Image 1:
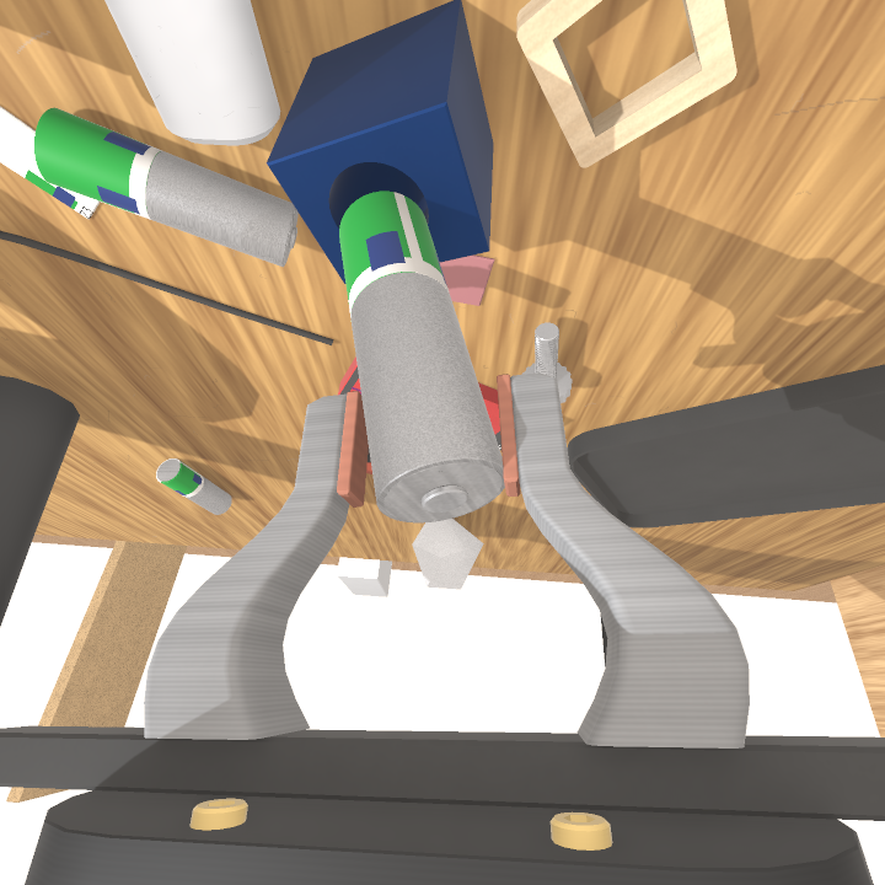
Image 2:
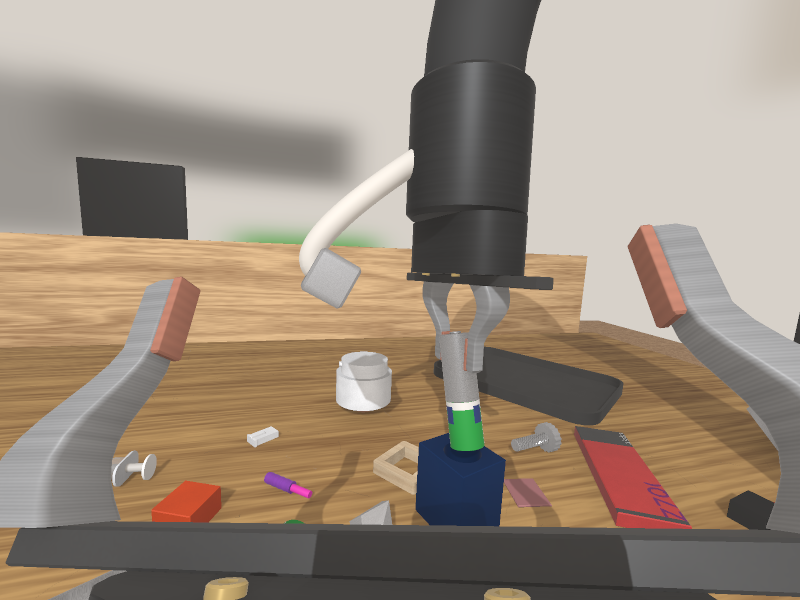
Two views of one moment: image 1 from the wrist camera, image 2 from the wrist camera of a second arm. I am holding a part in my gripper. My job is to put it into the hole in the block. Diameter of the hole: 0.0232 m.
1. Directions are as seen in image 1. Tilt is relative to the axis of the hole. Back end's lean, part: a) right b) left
a

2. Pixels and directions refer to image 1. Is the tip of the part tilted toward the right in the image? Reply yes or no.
no

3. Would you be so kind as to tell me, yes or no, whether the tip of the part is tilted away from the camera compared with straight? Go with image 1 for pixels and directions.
Yes

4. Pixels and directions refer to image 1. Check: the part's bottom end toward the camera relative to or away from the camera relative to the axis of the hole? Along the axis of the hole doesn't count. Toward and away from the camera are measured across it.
away

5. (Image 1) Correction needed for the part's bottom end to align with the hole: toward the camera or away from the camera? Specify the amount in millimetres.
3.2 mm toward

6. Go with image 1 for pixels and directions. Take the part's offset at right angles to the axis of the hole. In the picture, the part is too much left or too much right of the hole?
Too much right

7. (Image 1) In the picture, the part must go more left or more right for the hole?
More left
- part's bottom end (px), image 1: (384, 234)
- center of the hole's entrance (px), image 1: (379, 212)
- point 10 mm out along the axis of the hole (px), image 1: (372, 240)
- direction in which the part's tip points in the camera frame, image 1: [-0.20, -0.82, 0.53]
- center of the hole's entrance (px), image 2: (462, 451)
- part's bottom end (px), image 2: (467, 445)
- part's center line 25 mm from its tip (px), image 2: (463, 405)
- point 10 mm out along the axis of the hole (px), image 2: (463, 436)
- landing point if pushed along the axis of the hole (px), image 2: (467, 450)
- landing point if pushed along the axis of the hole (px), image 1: (385, 226)
